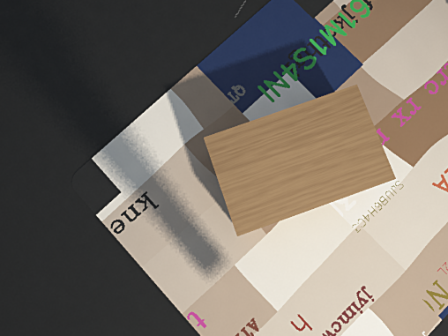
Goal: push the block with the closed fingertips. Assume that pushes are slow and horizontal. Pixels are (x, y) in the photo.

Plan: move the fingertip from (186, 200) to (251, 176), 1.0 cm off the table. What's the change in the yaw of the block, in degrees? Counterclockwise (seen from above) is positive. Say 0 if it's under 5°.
0
